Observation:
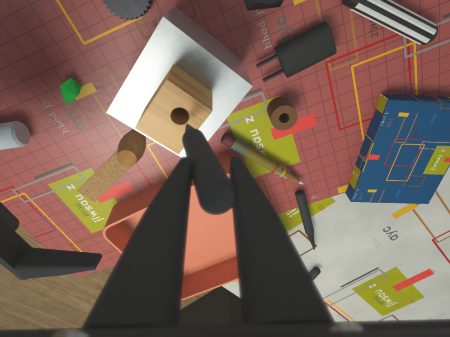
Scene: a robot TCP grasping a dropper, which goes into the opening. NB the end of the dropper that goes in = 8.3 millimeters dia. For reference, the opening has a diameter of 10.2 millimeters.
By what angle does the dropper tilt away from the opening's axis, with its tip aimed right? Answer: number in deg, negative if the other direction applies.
-6
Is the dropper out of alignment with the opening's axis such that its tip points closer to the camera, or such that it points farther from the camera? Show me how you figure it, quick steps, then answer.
Tip at (187, 125)
50 mm back along its center line: (198, 152)
If it were straight, that would be at (179, 179)
The difference has a component of 27.6 px closer to the camera
At about 2.2 px/mm, that's 27.6 / 2.2 = 12.5 mm
Its rear end leans asin(12.5 / 50) = 14° that way, so its tip points farther from the camera
Answer: farther
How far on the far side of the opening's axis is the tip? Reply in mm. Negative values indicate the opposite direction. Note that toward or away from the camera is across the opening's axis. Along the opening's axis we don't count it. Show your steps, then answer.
Tip at (187, 125), opening at (179, 116)
Gap along the axis ≈ 5.4 mm
Pushed straight in, it lands at (188, 121)
Its miss has a component of 3.0 px farther from the camera
Scale that way ≈ 1.7 px/mm
Offset = 3.0 / 1.7 = 1.8 mm
Answer: 1.8
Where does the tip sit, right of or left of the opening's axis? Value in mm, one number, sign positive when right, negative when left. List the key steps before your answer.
Tip at (187, 125), opening at (179, 116)
Gap along the axis ≈ 5.4 mm
Pushed straight in, it lands at (188, 121)
Its miss has a component of 9.0 px right
Scale that way ≈ 1.87 px/mm
Offset = 9.0 / 1.87 = 4.8 mm
Answer: 4.8
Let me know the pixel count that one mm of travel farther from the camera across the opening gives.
1.7
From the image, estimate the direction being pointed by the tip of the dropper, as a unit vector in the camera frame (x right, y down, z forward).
[-0.20, -0.34, 0.92]
